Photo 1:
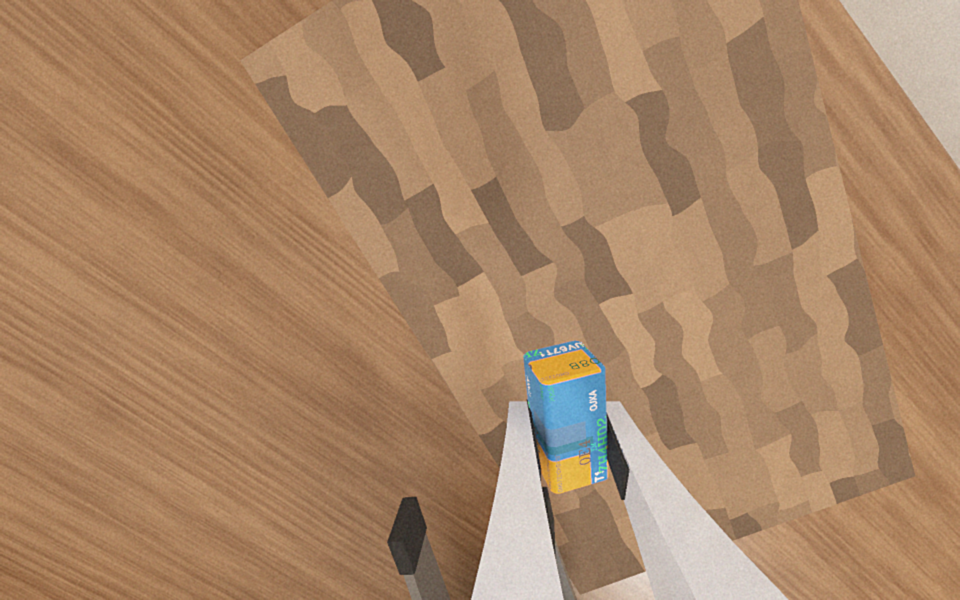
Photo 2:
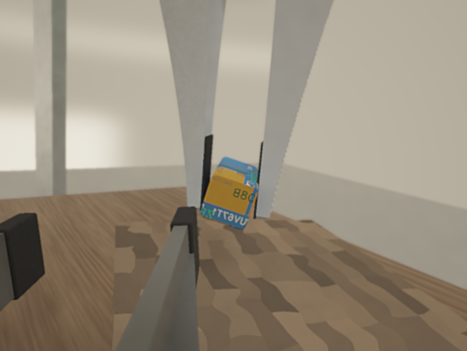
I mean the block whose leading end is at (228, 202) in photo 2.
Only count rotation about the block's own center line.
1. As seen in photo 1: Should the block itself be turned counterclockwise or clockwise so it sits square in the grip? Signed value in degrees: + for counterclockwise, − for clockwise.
-14
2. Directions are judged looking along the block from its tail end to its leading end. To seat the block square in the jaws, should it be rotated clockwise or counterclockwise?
Clockwise
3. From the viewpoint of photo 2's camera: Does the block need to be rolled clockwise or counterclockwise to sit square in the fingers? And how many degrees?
Counterclockwise, 14°
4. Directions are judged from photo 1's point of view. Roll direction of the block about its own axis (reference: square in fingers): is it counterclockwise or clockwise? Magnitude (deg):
Counterclockwise, 14°
